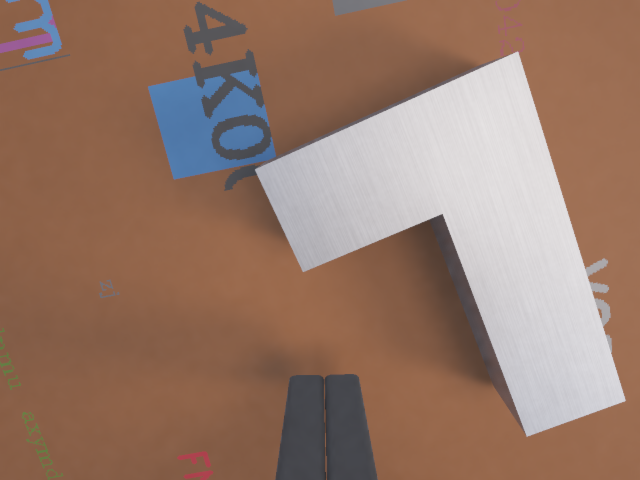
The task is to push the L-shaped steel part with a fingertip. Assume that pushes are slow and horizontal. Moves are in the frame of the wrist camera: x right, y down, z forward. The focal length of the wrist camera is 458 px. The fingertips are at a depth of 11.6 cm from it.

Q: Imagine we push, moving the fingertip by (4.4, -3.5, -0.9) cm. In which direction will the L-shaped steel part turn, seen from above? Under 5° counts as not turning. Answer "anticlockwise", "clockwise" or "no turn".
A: anticlockwise

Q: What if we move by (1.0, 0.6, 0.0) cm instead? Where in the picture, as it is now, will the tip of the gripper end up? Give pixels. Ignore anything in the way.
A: (364, 420)

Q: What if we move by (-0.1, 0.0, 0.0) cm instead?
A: (319, 397)

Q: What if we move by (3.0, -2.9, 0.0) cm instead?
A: (441, 284)

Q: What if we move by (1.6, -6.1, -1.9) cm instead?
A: (398, 139)
